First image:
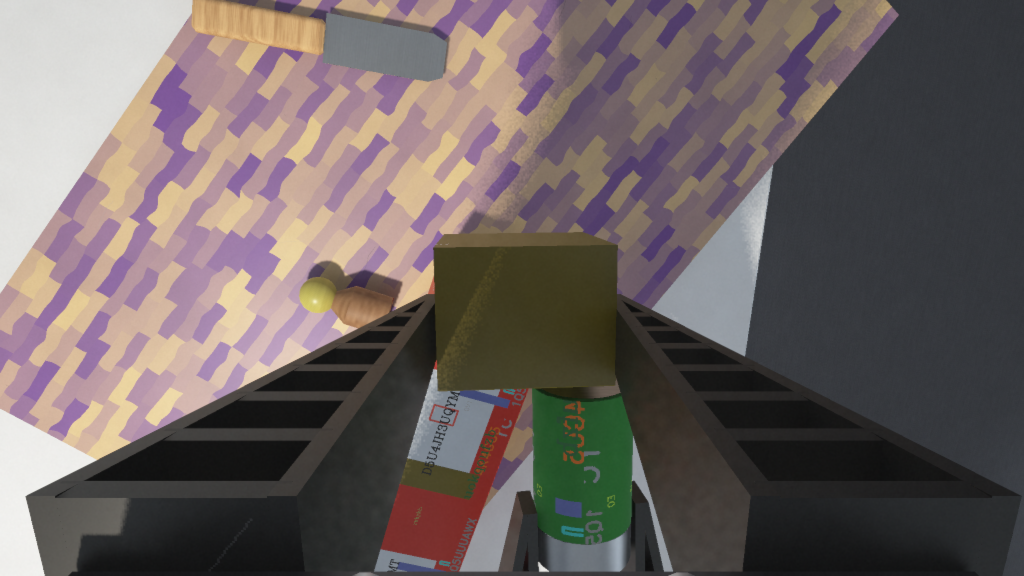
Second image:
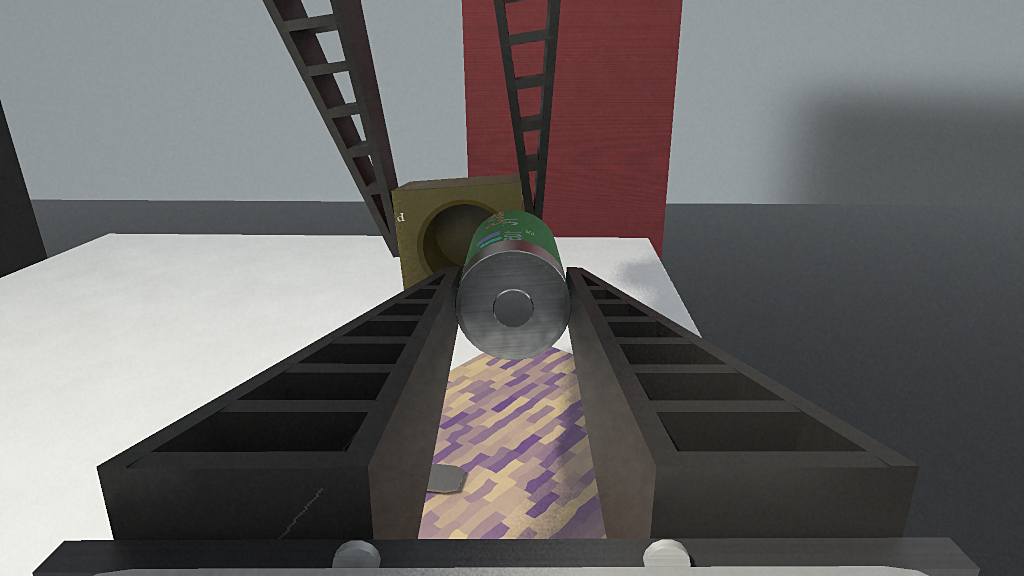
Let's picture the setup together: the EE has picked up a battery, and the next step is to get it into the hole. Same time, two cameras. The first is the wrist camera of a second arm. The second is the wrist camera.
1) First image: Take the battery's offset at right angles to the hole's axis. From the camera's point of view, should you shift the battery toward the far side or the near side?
The near side
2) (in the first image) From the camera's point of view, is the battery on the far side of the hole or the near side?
The far side
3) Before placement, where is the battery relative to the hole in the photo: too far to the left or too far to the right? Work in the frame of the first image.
It's too far to the right.
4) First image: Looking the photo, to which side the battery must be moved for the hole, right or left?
Left
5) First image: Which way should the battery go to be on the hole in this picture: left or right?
left
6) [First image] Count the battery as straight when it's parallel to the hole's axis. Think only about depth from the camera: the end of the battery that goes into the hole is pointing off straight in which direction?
Toward the camera
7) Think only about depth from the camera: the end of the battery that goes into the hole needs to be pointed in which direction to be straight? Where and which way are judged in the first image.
Away from the camera
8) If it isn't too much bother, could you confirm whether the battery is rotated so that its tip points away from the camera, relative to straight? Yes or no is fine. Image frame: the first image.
No
